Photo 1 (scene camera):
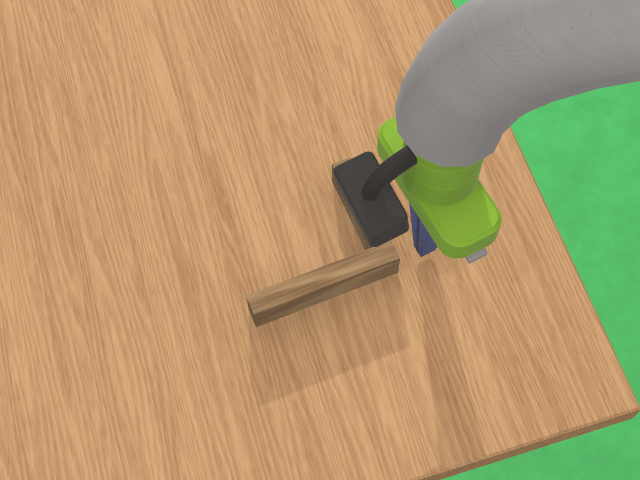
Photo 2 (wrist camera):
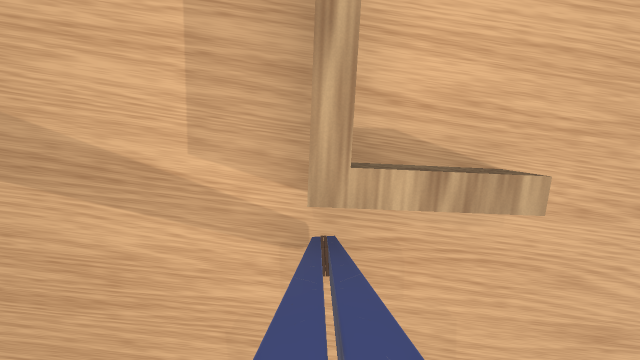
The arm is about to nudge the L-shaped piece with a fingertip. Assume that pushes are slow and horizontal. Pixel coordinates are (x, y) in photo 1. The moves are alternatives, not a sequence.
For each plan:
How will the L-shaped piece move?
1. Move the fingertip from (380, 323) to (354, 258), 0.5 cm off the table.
It slides, and turns counterclockwise by about 10° (seen from above).
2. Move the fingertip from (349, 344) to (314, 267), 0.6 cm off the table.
It slides, and turns clockwise by about 20° (seen from above).
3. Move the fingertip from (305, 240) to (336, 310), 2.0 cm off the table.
It slides, and turns counterclockwise by about 20° (seen from above).
